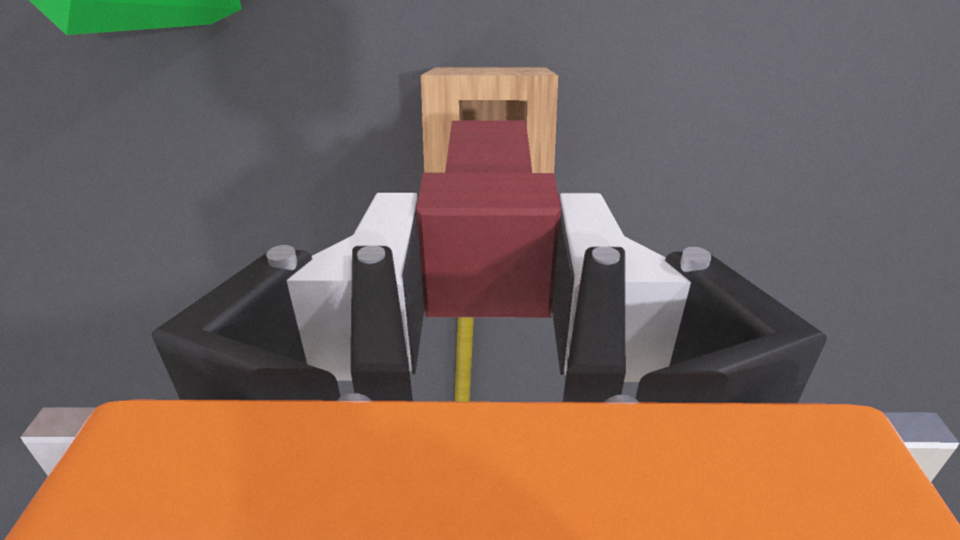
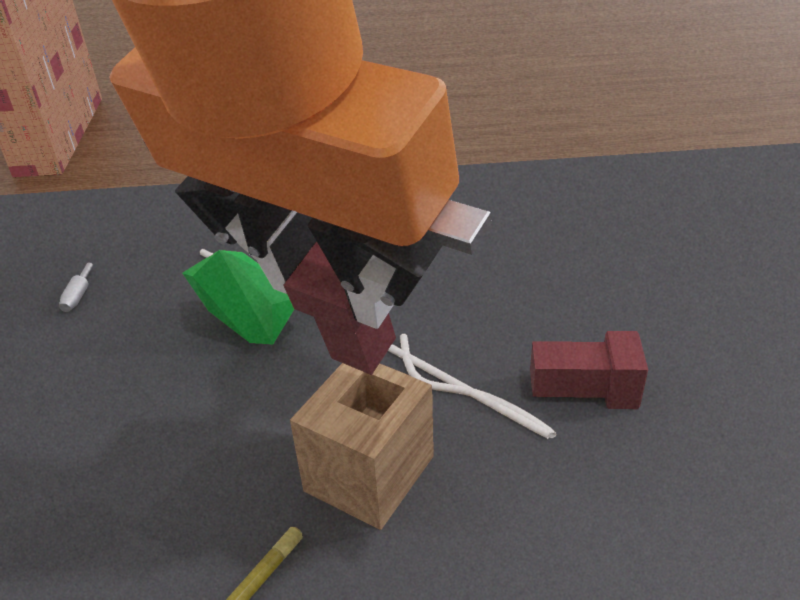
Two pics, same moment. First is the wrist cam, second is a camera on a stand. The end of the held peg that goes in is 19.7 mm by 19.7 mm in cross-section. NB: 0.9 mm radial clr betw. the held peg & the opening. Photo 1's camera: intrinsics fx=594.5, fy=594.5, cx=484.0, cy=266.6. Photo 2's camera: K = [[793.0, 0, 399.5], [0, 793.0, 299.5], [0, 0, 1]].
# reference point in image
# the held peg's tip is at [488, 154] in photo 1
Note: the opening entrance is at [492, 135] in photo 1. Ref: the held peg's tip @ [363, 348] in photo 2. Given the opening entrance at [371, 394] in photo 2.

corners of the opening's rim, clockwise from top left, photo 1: [458, 100], [527, 100], [525, 168], [459, 168]
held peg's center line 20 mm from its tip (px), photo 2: [353, 320]
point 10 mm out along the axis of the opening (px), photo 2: [369, 378]
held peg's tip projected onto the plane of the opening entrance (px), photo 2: [368, 395]
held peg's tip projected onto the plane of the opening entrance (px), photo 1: [489, 138]
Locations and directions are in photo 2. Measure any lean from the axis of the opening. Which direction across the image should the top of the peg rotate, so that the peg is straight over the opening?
Right
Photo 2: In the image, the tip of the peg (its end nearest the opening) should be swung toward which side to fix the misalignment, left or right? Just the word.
left
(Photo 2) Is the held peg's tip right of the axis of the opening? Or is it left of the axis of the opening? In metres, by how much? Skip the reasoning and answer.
0.0014 m left
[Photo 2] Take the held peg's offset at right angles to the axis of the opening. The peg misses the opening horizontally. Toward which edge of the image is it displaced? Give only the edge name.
left
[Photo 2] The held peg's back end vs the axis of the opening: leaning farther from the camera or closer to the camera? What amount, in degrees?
12° closer
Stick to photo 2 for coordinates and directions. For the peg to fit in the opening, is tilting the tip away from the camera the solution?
No
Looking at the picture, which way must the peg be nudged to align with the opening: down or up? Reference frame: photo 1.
Up
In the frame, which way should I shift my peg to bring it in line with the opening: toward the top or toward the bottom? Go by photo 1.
top
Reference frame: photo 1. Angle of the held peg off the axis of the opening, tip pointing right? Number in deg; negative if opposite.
-1
